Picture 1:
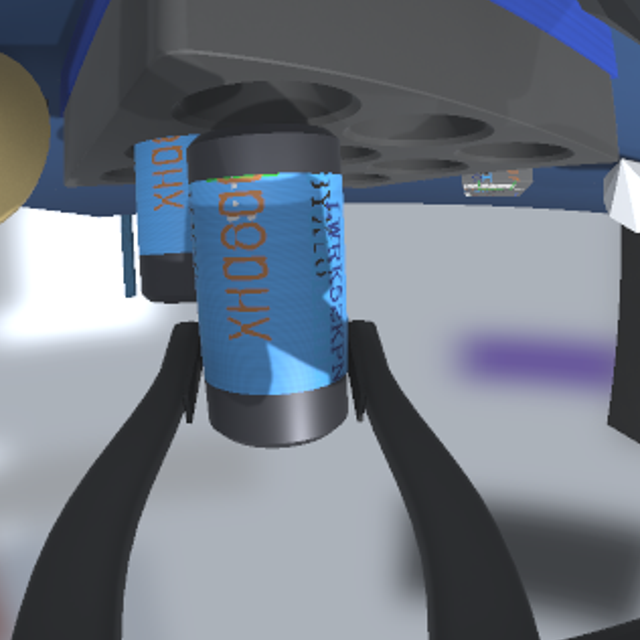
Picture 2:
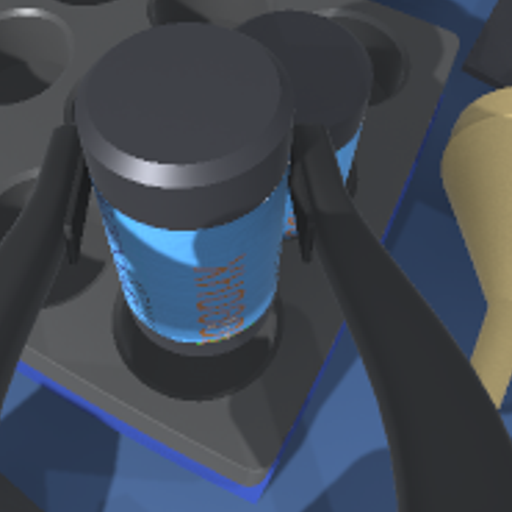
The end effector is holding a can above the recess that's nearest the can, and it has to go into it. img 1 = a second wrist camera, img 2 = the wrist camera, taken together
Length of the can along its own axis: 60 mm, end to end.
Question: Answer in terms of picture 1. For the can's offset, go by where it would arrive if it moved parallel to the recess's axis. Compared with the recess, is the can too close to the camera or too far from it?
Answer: Too far
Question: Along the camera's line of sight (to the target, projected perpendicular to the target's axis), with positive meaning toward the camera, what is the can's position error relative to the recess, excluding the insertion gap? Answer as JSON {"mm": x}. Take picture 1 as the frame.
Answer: {"mm": -4.1}
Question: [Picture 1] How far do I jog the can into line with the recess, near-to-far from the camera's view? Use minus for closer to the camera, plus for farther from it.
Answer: -4.1 mm
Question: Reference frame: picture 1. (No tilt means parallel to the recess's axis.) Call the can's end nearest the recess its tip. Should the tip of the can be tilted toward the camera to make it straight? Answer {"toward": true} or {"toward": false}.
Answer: {"toward": false}
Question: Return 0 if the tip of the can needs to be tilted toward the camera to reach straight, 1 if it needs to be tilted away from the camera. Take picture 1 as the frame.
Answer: 1
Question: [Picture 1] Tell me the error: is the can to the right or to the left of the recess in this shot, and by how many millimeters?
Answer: To the left, 0.9 millimeters
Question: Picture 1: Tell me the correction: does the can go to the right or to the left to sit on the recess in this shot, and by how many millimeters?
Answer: To the right, 0.9 millimeters
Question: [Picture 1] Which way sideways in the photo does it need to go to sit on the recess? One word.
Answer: right
